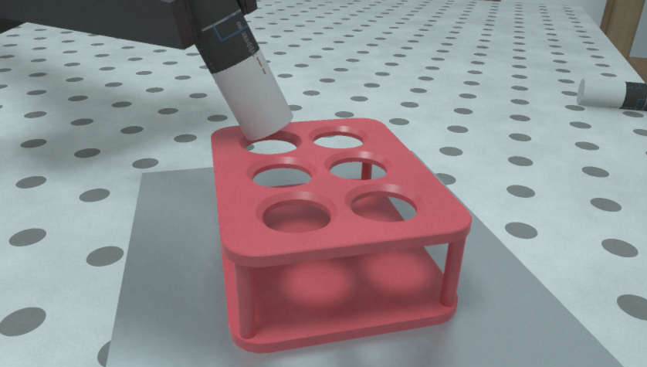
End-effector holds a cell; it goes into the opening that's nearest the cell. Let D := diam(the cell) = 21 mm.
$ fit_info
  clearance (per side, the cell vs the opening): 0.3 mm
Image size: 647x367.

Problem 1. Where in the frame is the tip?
(270, 127)
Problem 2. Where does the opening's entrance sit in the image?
(270, 141)
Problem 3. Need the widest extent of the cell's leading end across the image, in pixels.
52
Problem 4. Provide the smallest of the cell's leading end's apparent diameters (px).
14
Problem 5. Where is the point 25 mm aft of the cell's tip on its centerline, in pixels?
(240, 71)
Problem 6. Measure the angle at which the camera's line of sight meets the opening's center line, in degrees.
68
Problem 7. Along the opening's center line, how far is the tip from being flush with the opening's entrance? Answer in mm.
6 mm
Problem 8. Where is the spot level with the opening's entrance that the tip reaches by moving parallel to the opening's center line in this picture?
(270, 141)
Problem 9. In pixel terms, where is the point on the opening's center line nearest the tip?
(270, 127)
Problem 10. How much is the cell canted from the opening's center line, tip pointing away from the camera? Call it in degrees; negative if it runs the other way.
-3
